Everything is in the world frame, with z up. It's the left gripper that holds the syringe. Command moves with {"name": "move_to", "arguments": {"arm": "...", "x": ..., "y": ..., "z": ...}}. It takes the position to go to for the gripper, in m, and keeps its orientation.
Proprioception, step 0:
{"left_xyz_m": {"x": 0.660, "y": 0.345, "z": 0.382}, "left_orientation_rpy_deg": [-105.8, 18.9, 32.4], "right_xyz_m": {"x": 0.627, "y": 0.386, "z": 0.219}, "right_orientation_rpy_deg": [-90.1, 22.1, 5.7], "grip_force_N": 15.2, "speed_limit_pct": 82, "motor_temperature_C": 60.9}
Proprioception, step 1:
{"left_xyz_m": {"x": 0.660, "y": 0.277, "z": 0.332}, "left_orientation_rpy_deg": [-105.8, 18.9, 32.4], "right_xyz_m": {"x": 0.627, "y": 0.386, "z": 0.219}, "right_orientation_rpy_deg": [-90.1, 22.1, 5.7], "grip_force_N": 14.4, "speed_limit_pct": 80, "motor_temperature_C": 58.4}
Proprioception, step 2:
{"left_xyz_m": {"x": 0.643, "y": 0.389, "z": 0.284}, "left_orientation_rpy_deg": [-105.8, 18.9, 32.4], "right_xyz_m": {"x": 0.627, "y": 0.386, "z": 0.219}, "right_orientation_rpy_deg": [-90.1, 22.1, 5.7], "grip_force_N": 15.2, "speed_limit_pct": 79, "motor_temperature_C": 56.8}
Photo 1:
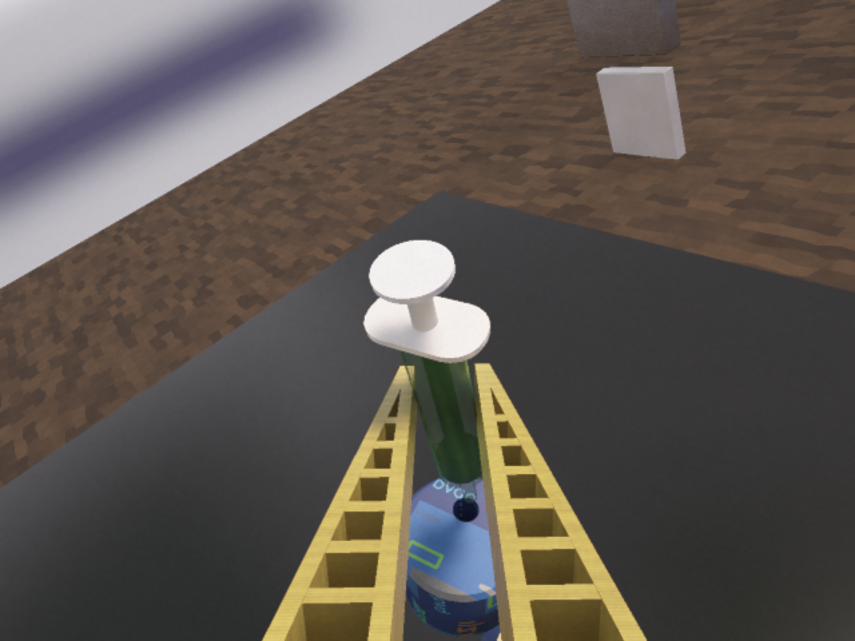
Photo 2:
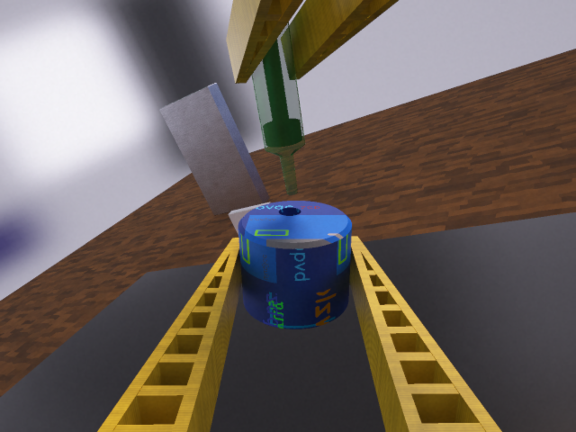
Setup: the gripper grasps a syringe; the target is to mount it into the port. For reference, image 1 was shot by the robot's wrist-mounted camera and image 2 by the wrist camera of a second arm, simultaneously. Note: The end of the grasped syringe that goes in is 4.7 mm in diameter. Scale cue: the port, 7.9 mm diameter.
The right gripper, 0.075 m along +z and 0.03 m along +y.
{"name": "move_to", "arguments": {"arm": "right", "x": 0.627, "y": 0.416, "z": 0.294}}
